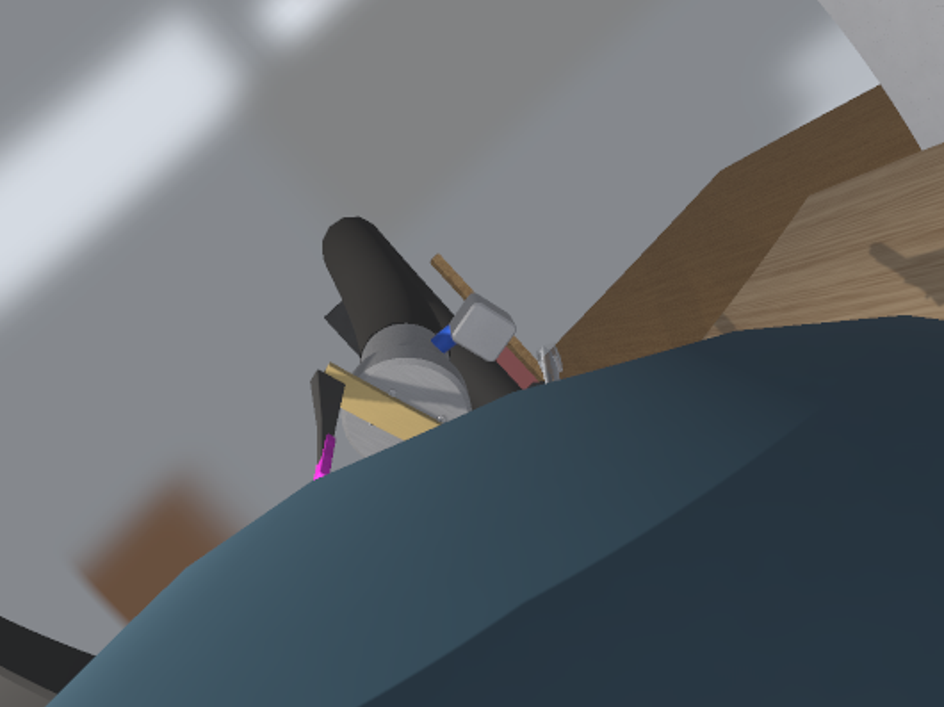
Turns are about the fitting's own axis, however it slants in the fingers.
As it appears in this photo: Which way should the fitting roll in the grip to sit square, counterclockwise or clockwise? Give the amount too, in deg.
clockwise, 23 degrees
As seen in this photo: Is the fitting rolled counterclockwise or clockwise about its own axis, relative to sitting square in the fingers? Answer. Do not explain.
counterclockwise
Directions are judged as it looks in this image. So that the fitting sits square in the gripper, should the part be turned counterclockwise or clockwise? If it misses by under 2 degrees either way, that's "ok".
clockwise
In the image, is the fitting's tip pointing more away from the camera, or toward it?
away
